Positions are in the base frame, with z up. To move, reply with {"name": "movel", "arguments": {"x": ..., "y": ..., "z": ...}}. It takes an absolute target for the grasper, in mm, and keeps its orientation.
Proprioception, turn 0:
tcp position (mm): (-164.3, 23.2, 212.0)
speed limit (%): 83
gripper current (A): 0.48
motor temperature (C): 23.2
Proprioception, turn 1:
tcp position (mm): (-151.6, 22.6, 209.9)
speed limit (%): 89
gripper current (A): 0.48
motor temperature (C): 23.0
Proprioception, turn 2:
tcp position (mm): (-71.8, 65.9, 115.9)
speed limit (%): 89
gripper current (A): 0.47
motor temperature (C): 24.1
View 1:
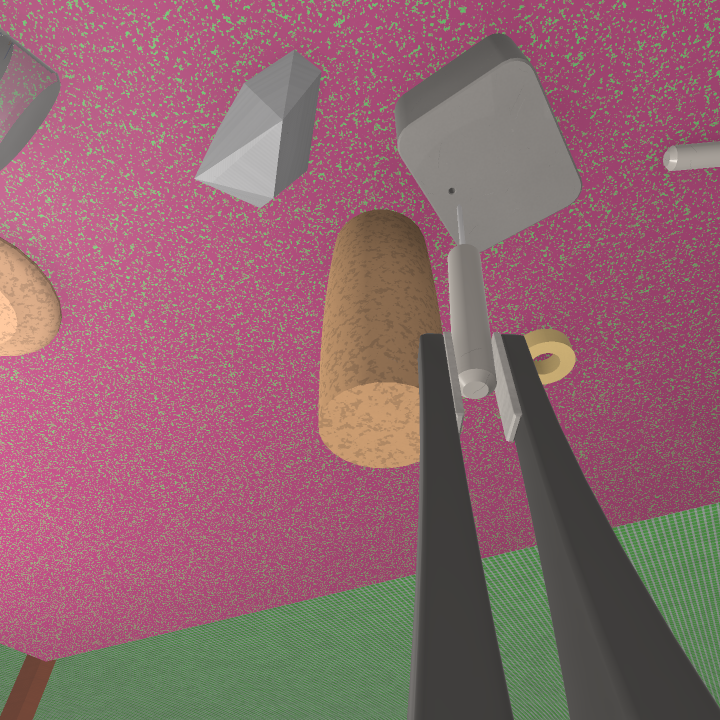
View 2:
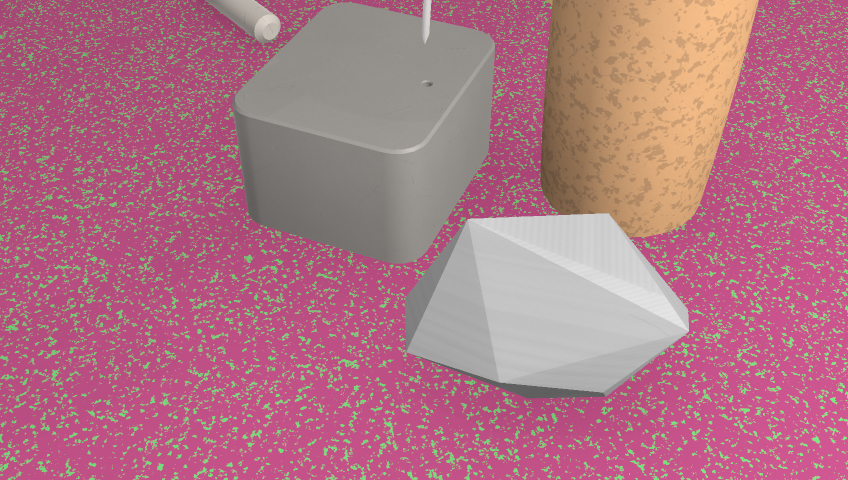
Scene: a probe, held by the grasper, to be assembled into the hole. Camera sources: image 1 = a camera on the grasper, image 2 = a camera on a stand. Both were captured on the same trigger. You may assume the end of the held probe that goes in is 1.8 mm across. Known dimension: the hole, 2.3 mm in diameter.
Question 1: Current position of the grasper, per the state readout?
(-71.8, 65.9, 115.9)
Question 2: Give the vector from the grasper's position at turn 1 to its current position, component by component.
(79.8, 43.3, -94.0)
